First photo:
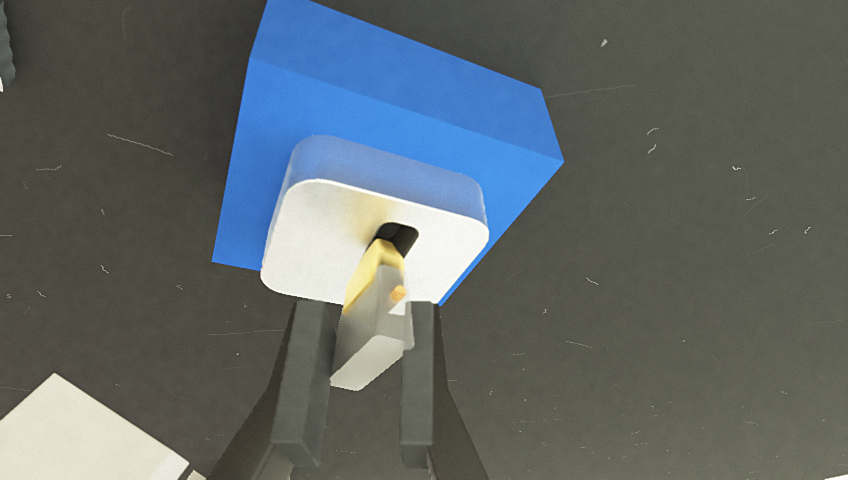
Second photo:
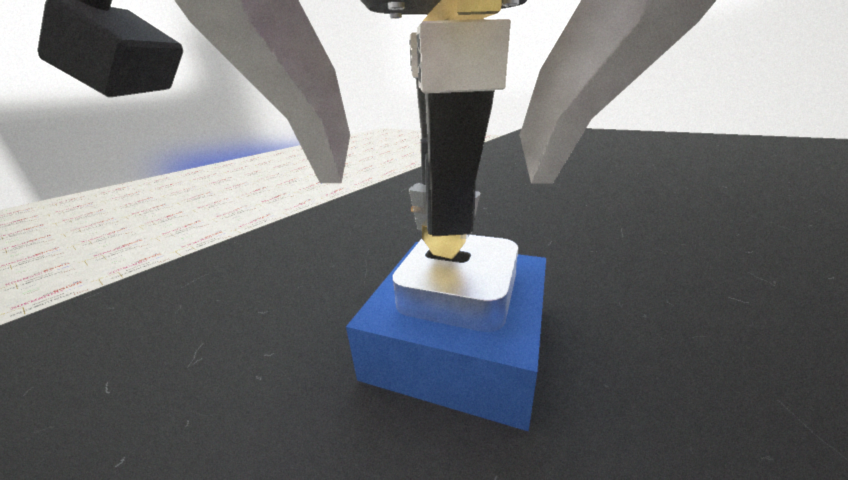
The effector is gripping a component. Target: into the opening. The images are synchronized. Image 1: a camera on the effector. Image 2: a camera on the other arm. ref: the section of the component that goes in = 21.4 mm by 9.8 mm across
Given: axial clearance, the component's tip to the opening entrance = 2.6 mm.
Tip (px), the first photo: [377, 251]
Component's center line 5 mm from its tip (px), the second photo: [443, 245]
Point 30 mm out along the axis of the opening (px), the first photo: [388, 343]
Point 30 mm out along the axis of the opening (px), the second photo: [446, 200]
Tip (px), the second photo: [443, 253]
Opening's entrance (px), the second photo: [447, 254]
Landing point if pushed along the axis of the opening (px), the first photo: [377, 244]
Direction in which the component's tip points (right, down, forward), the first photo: [0.02, -0.79, 0.62]
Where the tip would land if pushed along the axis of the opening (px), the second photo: [444, 258]
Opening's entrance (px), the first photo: [388, 249]
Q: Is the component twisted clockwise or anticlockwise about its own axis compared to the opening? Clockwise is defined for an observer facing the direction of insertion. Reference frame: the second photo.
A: Clockwise
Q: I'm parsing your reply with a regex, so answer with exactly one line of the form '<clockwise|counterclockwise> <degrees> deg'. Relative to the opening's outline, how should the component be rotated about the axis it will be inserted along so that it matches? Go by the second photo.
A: counterclockwise 6 deg
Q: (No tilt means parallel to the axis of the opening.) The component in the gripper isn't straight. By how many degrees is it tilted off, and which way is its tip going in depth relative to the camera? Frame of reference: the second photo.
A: 3°, tip away from the camera
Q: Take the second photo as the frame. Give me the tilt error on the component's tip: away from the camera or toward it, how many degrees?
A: Away from the camera, 3°
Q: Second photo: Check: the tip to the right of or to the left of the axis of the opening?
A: Left
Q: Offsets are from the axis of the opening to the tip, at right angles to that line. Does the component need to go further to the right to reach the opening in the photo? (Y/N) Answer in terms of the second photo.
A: Y
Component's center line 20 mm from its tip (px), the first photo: [371, 314]
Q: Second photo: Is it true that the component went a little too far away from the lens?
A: No
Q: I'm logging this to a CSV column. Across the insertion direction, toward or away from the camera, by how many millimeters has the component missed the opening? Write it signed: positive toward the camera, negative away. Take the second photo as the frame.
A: 3.3
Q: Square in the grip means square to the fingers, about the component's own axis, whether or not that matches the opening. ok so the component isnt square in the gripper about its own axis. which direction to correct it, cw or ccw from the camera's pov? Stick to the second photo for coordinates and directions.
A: ccw
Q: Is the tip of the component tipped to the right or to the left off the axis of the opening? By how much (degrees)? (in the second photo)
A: 1 degree left
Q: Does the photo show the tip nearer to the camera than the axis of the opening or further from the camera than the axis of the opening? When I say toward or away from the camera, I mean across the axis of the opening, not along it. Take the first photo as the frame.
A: Nearer
